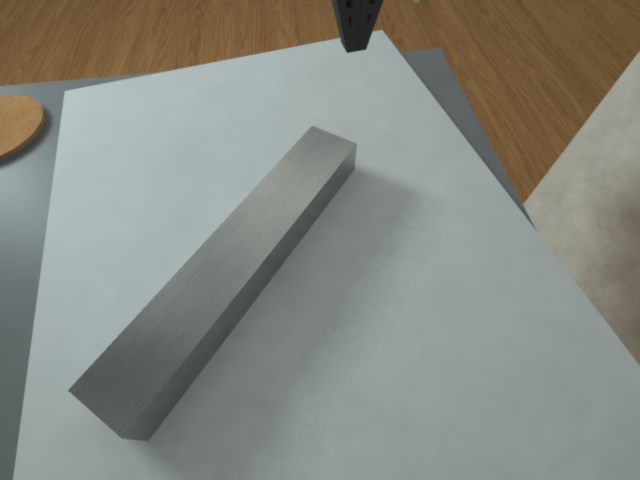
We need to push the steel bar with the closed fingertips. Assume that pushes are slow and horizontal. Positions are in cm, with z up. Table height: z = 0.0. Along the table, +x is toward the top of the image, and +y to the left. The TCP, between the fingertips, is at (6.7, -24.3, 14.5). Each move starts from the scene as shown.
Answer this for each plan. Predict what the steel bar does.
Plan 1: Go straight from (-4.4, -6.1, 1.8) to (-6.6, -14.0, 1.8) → It slides, and turns counterclockwise by about 20° (seen from above).
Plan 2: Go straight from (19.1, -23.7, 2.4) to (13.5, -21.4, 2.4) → It slides along with almost no turn.
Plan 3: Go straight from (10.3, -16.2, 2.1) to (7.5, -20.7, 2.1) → It slides, and turns clockwise by about 15° (seen from above).
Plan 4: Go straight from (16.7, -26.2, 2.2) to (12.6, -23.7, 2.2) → It slides along with almost no turn.
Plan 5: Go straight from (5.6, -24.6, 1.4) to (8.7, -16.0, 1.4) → It slides, and turns counterclockwise by about 30° (seen from above).
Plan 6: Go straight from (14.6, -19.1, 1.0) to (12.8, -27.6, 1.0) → It slides, and turns clockwise by about 20° (seen from above).
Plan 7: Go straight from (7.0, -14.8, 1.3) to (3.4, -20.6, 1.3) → It slides, and turns clockwise by about 25° (seen from above).
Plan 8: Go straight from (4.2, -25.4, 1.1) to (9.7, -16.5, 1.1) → It slides, and turns counterclockwise by about 30° (seen from above).
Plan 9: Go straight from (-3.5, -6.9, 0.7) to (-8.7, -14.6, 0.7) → It slides, and turns counterclockwise by about 25° (seen from above).
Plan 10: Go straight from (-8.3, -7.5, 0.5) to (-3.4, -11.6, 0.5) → It slides along with almost no turn.
